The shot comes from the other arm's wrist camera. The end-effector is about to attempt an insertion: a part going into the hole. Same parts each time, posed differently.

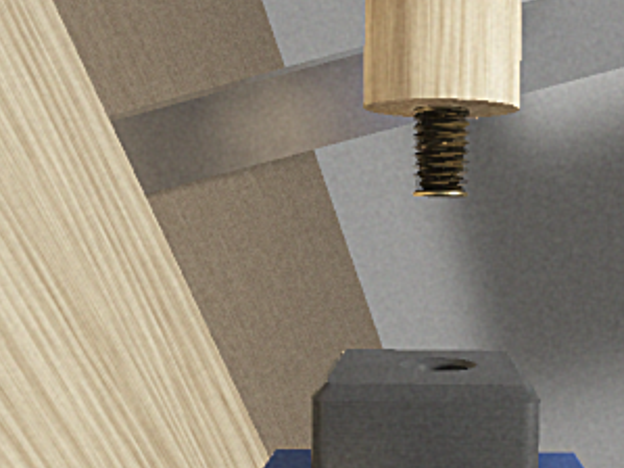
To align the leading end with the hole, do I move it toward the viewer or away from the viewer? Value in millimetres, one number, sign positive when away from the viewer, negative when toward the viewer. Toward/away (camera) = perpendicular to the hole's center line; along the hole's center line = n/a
0.0

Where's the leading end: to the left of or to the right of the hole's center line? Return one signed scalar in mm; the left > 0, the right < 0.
0.0
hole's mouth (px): (438, 364)
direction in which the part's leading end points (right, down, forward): [-0.01, 1.00, 0.10]

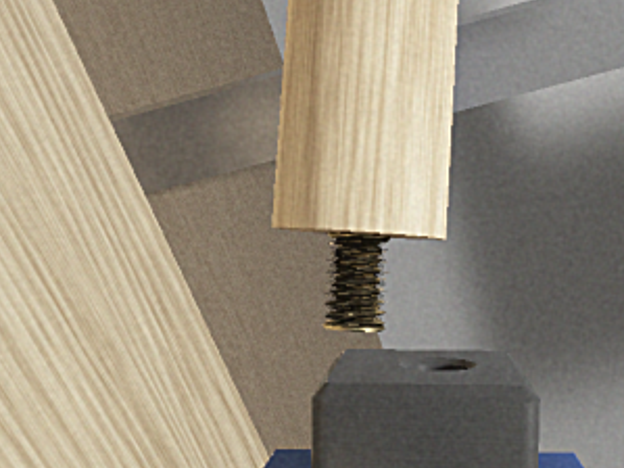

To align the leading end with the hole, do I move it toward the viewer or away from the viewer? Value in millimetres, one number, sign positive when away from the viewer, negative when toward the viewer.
16.0

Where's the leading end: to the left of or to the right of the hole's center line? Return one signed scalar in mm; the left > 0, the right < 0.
13.9
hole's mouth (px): (438, 364)
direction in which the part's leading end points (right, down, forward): [-0.06, 1.00, 0.04]

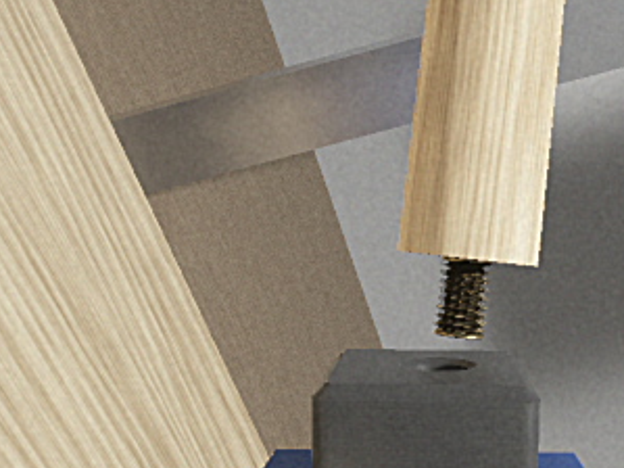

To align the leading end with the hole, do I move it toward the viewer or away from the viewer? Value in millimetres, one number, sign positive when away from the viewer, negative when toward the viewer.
-12.4

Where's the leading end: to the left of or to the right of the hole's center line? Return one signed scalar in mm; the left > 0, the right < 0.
-3.6
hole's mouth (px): (438, 364)
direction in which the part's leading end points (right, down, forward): [-0.11, 0.99, 0.05]

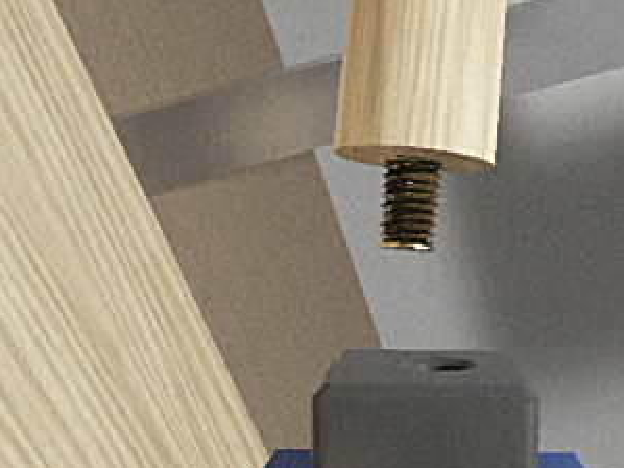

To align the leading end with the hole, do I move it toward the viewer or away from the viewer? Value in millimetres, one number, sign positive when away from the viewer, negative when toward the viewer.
6.3

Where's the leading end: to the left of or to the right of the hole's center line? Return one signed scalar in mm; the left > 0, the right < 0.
5.6
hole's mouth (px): (438, 364)
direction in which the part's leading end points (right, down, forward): [-0.09, 1.00, 0.01]

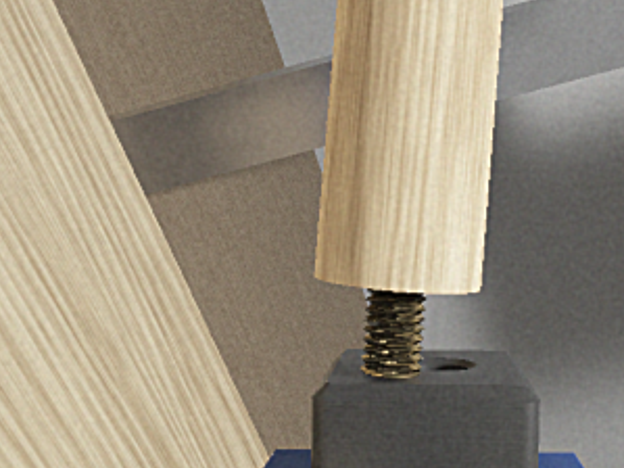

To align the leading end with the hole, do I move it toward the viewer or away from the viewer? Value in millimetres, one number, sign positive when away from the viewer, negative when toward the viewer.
10.9

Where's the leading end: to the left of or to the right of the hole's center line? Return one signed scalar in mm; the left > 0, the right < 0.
8.0
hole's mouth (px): (438, 364)
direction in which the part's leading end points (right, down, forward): [-0.08, 0.99, 0.11]

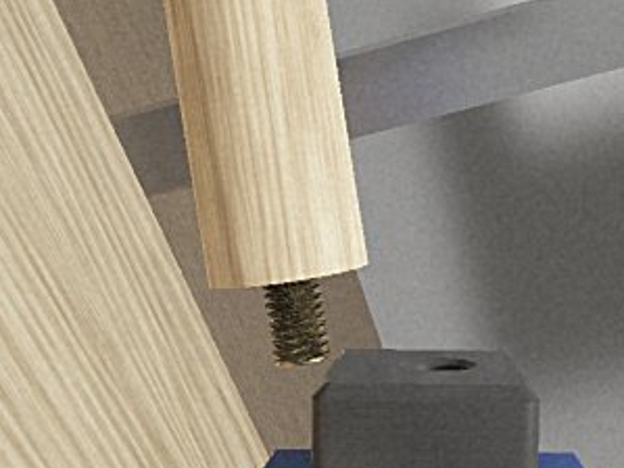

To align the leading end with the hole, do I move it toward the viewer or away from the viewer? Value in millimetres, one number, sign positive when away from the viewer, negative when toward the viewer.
2.7

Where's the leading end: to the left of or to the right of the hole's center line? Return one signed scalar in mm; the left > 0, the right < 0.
23.1
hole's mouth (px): (438, 364)
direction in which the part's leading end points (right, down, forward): [0.14, 0.98, 0.14]

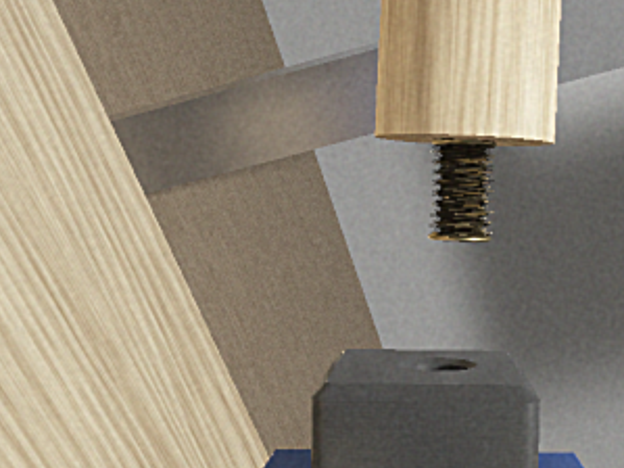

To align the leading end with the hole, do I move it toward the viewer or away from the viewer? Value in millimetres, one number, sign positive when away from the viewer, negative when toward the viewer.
18.4

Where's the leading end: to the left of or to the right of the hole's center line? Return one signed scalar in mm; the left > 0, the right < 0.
-3.2
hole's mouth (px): (438, 364)
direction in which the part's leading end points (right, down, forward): [-0.04, 0.99, 0.13]

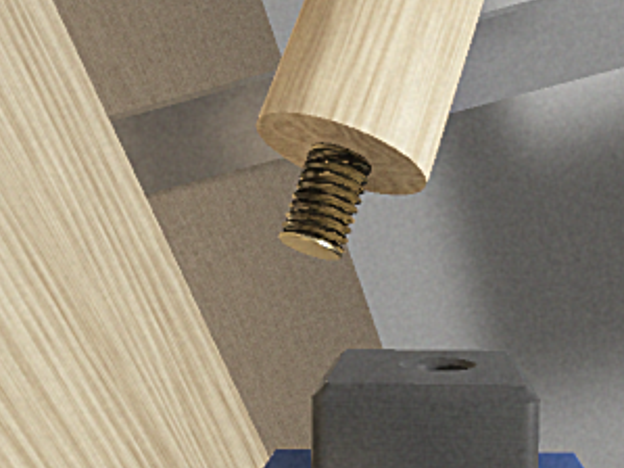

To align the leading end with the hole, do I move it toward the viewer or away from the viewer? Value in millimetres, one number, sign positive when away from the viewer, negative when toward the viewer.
21.9

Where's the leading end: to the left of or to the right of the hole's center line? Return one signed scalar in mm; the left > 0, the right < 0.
20.4
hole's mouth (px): (438, 364)
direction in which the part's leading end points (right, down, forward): [-0.29, 0.93, -0.20]
